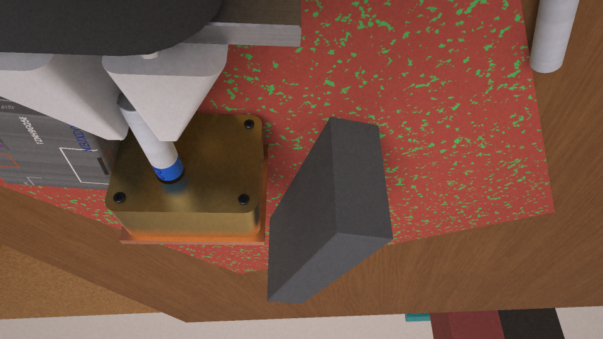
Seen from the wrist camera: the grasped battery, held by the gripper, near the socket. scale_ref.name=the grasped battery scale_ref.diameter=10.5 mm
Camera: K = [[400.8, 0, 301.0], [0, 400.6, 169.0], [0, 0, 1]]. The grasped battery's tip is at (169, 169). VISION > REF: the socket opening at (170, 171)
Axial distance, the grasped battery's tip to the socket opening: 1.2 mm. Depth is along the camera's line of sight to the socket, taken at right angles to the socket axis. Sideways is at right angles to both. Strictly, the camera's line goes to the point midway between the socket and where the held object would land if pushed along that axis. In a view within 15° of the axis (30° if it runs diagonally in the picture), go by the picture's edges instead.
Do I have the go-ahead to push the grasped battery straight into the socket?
Yes. It's lined up and straight, so slide it straight in.

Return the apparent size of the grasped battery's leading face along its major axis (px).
26

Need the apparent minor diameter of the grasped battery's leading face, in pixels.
21

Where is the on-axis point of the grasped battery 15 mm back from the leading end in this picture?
(159, 149)

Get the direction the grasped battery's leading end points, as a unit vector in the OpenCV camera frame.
[-0.04, 0.49, 0.87]

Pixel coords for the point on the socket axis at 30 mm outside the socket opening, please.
(149, 126)

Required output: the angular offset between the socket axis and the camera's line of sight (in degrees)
33

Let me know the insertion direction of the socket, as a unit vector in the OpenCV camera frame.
[-0.05, 0.51, 0.86]

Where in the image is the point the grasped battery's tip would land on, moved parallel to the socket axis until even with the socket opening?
(170, 171)
